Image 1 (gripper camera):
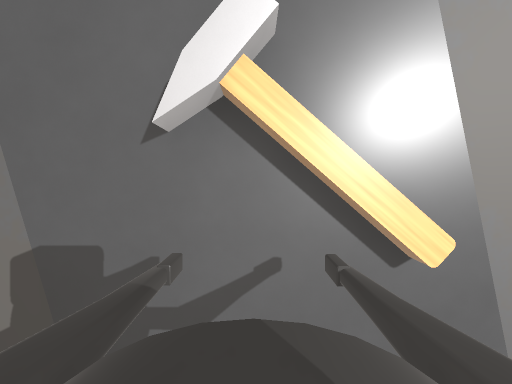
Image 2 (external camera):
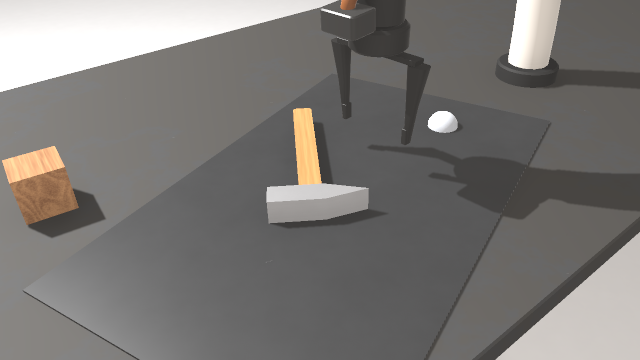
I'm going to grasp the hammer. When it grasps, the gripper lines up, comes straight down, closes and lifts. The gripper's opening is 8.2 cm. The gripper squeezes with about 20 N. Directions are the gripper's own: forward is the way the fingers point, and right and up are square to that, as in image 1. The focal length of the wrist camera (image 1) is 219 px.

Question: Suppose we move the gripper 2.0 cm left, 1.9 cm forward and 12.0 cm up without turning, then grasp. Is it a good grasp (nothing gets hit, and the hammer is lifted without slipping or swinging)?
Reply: Yes

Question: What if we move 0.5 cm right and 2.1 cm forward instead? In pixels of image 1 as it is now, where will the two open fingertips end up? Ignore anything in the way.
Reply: (201, 250) and (323, 251)

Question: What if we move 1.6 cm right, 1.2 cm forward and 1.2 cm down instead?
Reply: (215, 274) and (343, 274)
